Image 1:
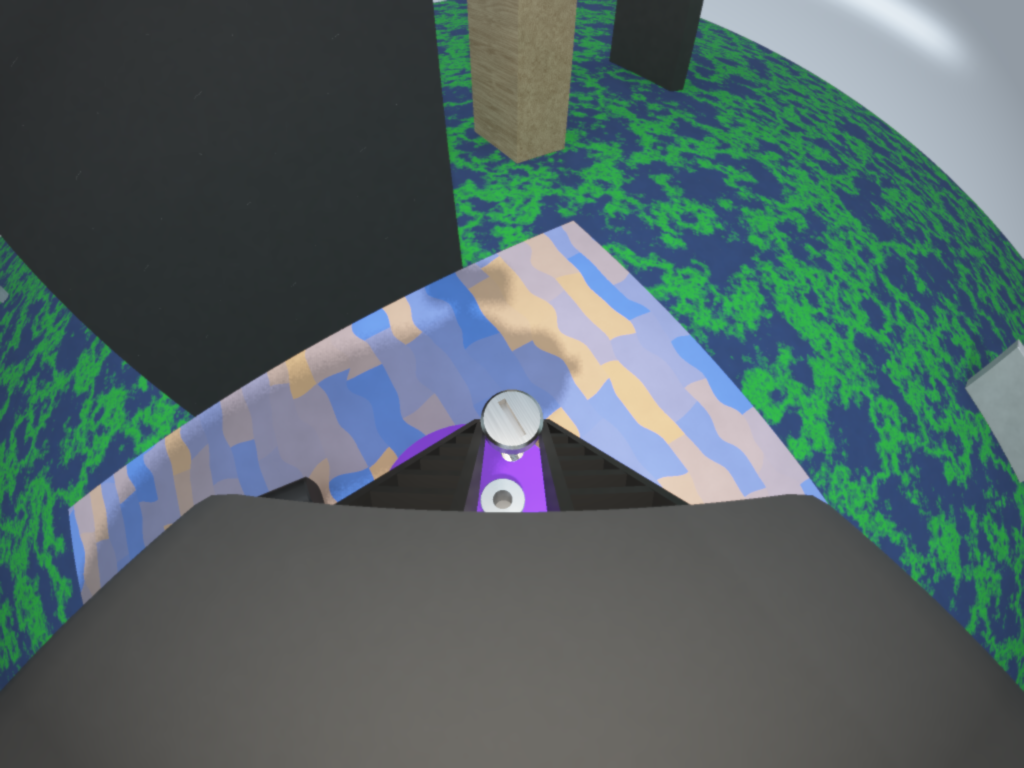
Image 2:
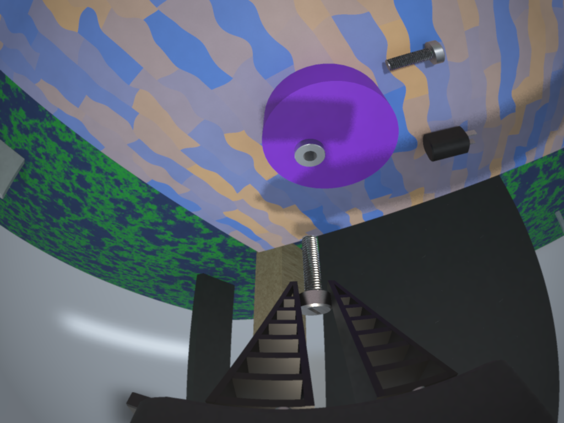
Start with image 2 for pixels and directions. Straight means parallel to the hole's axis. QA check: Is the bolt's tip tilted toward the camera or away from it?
The tip is tilted 8° away from the camera.

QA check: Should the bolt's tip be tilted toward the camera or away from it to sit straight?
The tip should be tilted 8° toward the camera.

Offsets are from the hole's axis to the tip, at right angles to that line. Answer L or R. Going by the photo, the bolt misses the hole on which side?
L

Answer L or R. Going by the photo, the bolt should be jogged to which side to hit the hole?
R

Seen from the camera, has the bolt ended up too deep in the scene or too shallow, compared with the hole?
Too deep

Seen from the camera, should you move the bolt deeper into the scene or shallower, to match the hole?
Shallower
